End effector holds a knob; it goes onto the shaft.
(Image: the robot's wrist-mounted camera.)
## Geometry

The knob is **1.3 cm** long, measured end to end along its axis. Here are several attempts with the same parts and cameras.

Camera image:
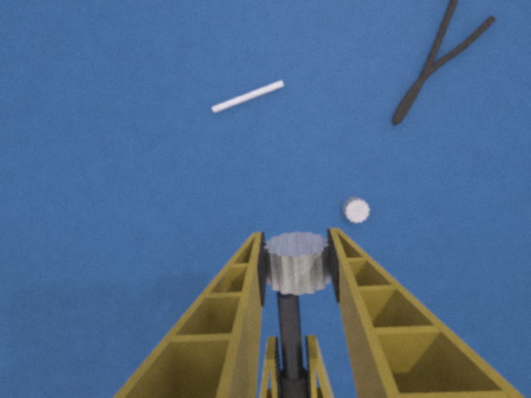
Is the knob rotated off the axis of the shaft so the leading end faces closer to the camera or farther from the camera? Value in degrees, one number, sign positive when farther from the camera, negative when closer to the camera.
0

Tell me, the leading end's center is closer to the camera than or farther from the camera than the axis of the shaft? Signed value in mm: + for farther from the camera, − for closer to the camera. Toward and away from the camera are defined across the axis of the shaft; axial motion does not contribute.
-1.4
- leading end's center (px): [298, 279]
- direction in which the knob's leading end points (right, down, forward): [0.08, 0.96, 0.27]
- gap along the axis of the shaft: 6.1 mm

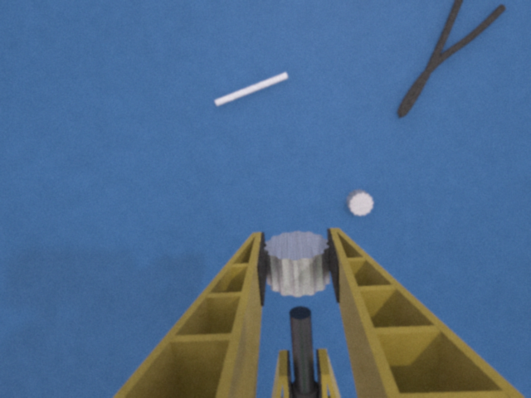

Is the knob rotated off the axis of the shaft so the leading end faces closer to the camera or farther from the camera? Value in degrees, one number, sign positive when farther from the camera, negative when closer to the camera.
0

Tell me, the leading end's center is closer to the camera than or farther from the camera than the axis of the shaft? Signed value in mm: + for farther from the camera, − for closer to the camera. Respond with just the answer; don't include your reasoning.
-0.1
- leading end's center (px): [298, 279]
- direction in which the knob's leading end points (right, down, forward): [0.08, 0.94, 0.33]
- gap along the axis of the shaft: 14.0 mm

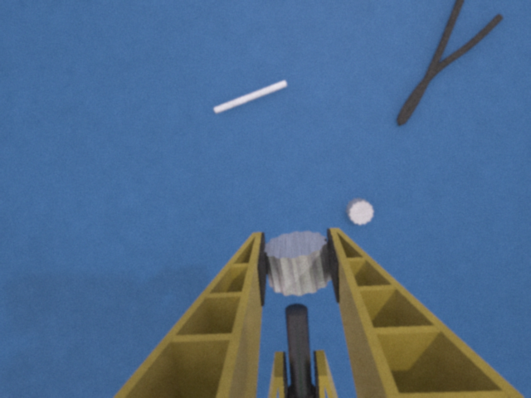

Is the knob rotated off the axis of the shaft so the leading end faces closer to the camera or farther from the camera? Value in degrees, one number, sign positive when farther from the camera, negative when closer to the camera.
0

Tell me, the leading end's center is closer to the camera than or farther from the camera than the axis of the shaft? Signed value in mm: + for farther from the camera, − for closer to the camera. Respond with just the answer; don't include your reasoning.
3.7
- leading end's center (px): [300, 278]
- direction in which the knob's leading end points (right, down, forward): [0.18, 0.94, 0.27]
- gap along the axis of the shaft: 9.9 mm

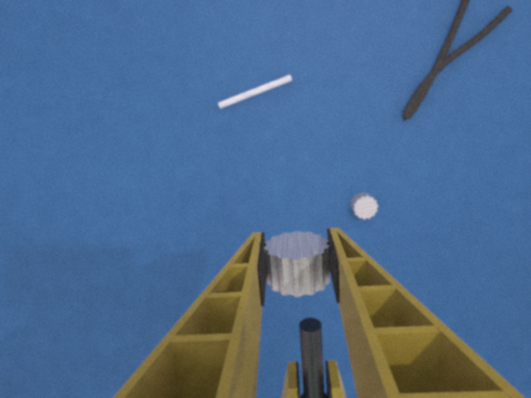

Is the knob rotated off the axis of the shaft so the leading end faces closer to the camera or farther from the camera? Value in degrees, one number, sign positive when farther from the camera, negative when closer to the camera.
-1

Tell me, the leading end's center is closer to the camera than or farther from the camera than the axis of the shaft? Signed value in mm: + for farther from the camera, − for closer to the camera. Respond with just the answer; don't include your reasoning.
3.7
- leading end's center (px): [298, 279]
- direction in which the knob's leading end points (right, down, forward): [0.08, 0.95, 0.31]
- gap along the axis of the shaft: 16.6 mm
